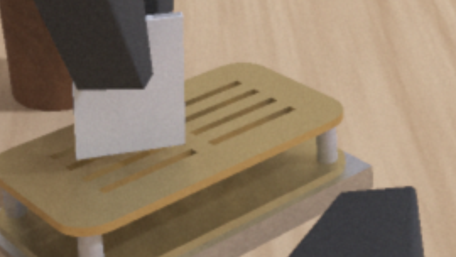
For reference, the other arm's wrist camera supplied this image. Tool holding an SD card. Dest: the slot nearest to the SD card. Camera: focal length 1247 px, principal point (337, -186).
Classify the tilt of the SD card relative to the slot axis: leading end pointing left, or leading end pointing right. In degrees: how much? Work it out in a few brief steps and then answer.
Leading end at (130, 149)
10 mm back along its center line: (129, 110)
If it were straight, that would be at (127, 108)
The difference has a component of 2.3 px right
At about 4.62 px/mm, that's 2.3 / 4.62 = 0.5 mm
Its tail end leans asin(0.5 / 10) = 3° that way, so its leading end points left
=> left, 3°
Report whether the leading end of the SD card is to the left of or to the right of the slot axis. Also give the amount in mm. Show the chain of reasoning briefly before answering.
Leading end at (130, 149), slot at (131, 159)
Gap along the axis ≈ 2.4 mm
Pushed straight in, it lands at (131, 159)
Its miss has a component of 0.1 px left
Scale that way ≈ 4.57 px/mm
Offset = 0.1 / 4.57 = 0.0 mm
=> 0.0 mm
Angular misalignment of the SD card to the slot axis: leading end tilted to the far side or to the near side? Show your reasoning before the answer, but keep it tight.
Leading end at (130, 149)
10 mm back along its center line: (129, 110)
If it were straight, that would be at (127, 108)
The difference has a component of 1.7 px to the near side
At about 2.0 px/mm, that's 1.7 / 2.0 = 0.8 mm
Its tail end leans asin(0.8 / 10) = 5° that way, so its leading end points to the far side
=> far side
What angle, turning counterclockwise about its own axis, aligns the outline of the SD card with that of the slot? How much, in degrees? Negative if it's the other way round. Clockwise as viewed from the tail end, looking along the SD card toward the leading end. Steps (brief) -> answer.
Across its leading end, its midline runs from (76, 157) to (184, 142)
Matched to the slot, that would run from (83, 169) to (175, 131)
So it's rolled about 25° clockwise
=> 25
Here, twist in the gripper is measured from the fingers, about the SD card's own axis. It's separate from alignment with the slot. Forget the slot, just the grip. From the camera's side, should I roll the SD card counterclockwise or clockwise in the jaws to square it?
clockwise
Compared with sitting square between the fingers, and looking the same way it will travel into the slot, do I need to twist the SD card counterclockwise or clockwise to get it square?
clockwise
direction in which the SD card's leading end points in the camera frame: [-0.02, 0.95, 0.30]
